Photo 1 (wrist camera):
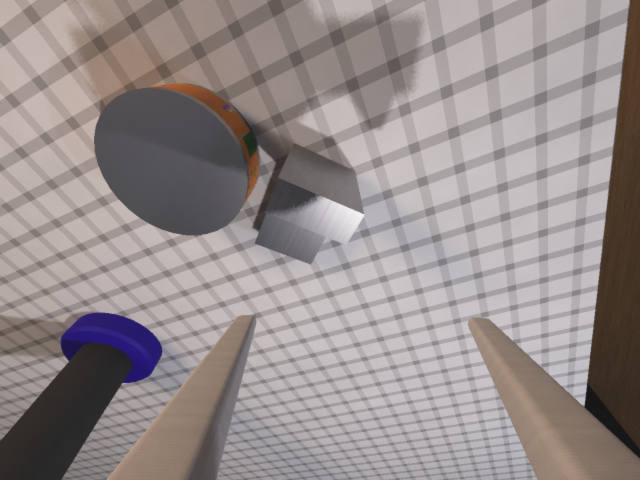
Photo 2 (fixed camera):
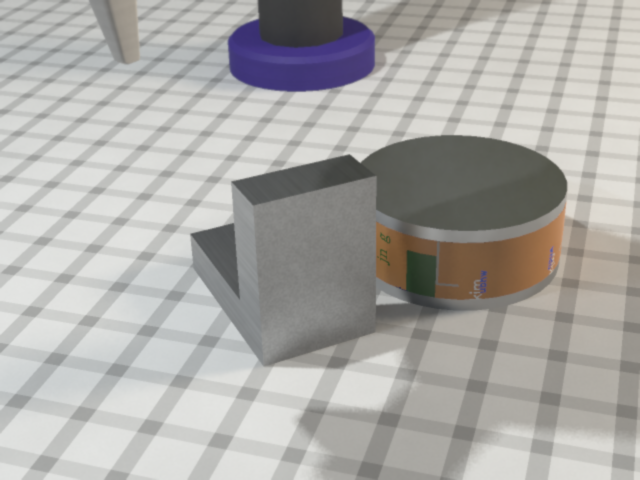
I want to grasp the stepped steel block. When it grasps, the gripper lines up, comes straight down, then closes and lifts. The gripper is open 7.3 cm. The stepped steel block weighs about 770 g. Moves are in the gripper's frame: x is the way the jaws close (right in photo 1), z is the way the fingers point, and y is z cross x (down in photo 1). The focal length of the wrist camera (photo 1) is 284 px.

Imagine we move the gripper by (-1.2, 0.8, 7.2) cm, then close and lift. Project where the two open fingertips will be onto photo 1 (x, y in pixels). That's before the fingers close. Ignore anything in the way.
(265, 232) and (391, 232)

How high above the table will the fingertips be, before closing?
4.9 cm

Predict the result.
A finger catches its edge, and pushes it aside.
